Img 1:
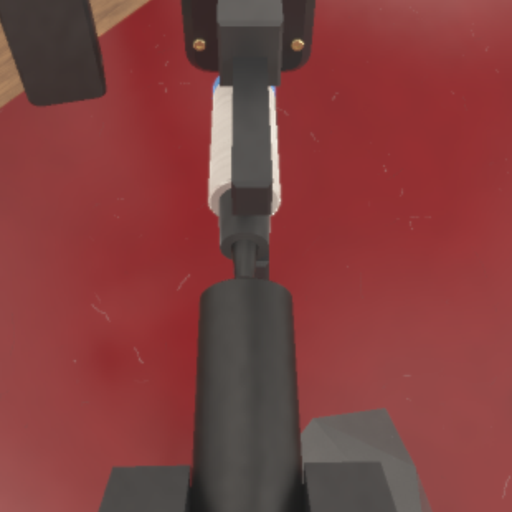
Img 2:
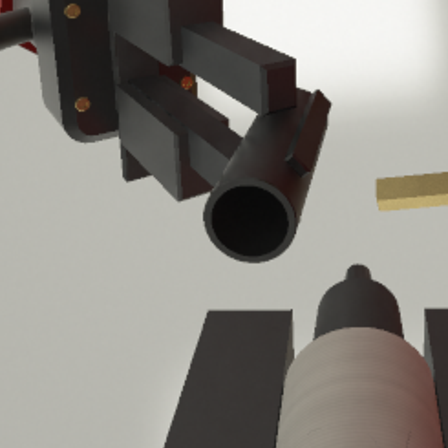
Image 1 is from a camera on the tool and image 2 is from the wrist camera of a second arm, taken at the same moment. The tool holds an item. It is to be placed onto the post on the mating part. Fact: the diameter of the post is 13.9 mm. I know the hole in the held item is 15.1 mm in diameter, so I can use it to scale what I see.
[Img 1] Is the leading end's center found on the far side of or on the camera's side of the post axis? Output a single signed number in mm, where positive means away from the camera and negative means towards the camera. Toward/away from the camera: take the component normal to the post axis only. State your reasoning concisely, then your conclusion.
Img 1: leading end at (246, 299), post at (244, 281)
Img 2: leading end at (249, 221), post at (358, 274)
Let g be the gap along the axis, d the offset away from img 1's camera, and s the offset to the right in img 1
s ≈ 0.3 mm
In img 1 it looks 3.6 mm out along the axis: 0.84 g + 0.55 d = 3.6
In img 2 it looks -20.7 mm across the axis (right is positive): 1.0 d = -20.7
Solving: g = 17.8 mm, d = -20.7 mm
Answer: -20.7
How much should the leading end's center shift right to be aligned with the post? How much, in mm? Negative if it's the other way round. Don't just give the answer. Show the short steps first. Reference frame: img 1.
Leading end at (246, 299), post at (244, 281)
Gap along the axis ≈ 17.9 mm
Pushed straight on, it lands at (245, 228)
Its miss has a component of 1.2 px right
Scale that way ≈ 4.36 px/mm
Offset = 1.2 / 4.36 = 0.3 mm
Answer: -0.3
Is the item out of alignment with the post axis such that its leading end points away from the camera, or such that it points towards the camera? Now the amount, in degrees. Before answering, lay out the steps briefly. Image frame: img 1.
Leading end at (246, 299)
30 mm back along its center line: (247, 462)
If it were straight, that would be at (247, 458)
The difference has a component of 4.7 px away from the camera
At about 2.05 px/mm, that's 4.7 / 2.05 = 2.3 mm
Its rear end leans asin(2.3 / 30) = 4° that way, so its leading end points towards the camera
Answer: 4 deg towards
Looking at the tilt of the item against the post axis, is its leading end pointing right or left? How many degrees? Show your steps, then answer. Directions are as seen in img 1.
Leading end at (246, 299)
30 mm back along its center line: (247, 462)
If it were straight, that would be at (247, 458)
The difference has a component of 0.3 px right
At about 6.05 px/mm, that's 0.3 / 6.05 = 0.0 mm
Its rear end leans asin(0.0 / 30) = 0° that way
Answer: 0 deg
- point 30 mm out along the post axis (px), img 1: (245, 402)
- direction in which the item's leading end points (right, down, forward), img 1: [-0.02, -0.79, 0.62]
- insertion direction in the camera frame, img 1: [-0.02, -0.74, 0.67]
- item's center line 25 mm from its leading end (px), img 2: (274, 164)
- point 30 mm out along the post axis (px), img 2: (357, 189)
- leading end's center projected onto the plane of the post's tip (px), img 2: (233, 277)
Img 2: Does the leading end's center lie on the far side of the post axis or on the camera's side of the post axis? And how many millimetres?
3.5 mm to the far side
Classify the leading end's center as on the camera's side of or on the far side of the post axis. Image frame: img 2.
far side
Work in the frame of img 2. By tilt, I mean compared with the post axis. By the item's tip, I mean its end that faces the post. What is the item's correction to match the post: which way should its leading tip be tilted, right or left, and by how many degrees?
Right, 4 degrees
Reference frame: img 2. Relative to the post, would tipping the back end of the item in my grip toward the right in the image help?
No
